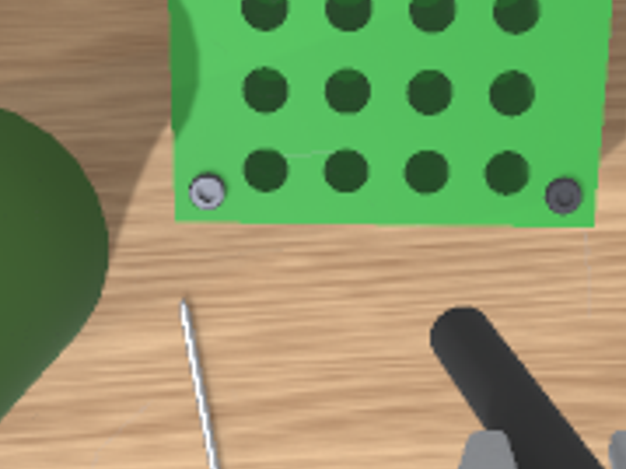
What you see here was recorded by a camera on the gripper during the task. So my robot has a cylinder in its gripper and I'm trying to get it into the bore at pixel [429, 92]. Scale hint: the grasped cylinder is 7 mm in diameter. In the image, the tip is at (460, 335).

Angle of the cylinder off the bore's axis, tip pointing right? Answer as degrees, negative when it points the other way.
-12
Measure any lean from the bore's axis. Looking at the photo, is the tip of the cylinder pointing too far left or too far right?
It's pointing too far left.
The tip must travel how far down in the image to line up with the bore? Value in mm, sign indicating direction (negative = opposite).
-8.9
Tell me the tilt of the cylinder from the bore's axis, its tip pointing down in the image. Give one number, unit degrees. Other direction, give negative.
-1
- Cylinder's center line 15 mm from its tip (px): (500, 391)
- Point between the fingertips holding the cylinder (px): (557, 447)
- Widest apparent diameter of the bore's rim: 47 px
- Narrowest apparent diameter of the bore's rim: 45 px
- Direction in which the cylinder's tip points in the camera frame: [-0.20, -0.39, 0.90]
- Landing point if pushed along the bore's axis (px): (423, 147)
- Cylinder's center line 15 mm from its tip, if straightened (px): (470, 389)
